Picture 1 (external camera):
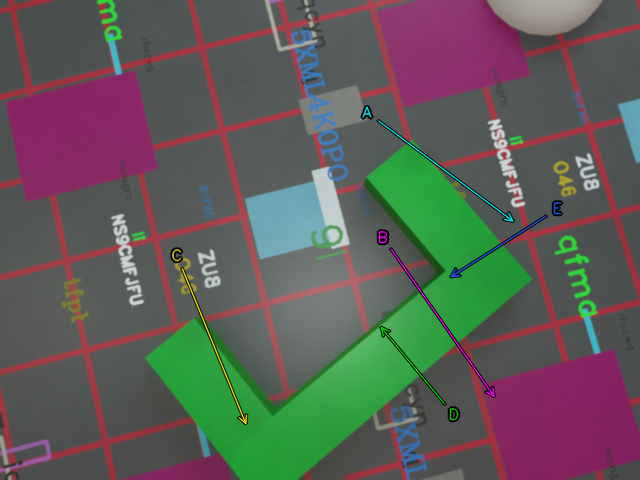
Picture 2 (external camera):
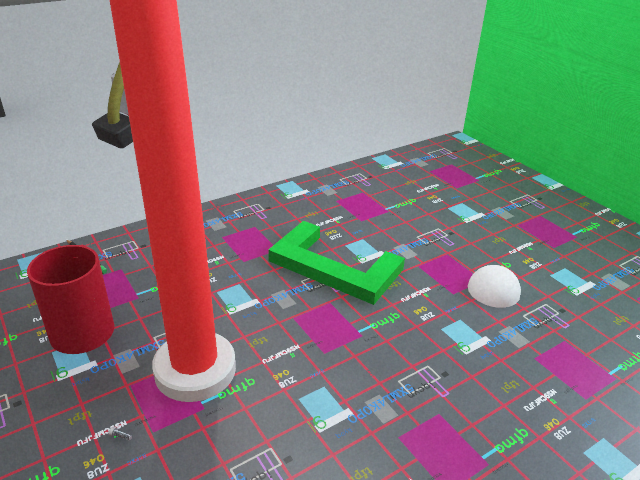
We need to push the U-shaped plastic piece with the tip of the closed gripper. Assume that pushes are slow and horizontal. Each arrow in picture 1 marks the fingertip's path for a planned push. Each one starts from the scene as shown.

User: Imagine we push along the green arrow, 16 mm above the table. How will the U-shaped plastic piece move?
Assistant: It slides, and turns counterclockwise by about 10° (seen from above).

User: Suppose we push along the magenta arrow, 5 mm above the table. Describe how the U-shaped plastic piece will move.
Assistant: It slides, and turns clockwise by about 35° (seen from above).

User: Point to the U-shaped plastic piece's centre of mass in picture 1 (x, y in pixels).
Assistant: (353, 335)

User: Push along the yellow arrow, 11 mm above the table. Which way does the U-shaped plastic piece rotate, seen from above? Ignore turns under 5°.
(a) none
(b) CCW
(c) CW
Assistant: b
